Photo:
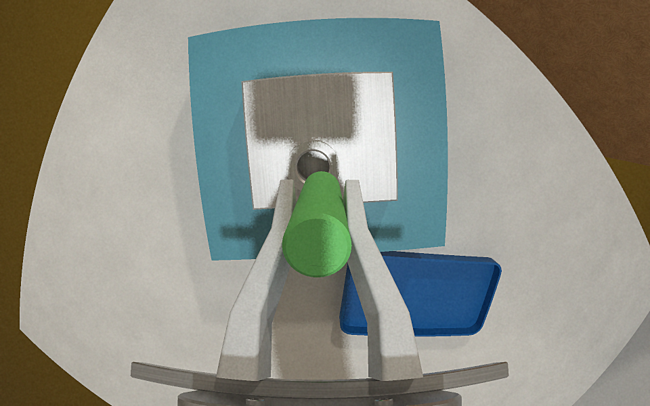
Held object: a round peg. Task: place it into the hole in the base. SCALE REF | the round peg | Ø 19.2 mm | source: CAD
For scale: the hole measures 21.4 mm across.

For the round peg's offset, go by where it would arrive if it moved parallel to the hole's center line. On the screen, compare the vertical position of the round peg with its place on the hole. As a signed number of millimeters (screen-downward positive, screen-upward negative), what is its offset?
+6 mm
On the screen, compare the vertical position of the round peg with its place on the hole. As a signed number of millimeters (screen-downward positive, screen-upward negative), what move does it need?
-6 mm
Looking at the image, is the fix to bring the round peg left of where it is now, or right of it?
The fix is to bring it left.
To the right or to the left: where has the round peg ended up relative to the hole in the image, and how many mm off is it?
To the right, 5 mm
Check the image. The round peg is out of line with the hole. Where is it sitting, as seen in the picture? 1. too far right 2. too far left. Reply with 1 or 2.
1
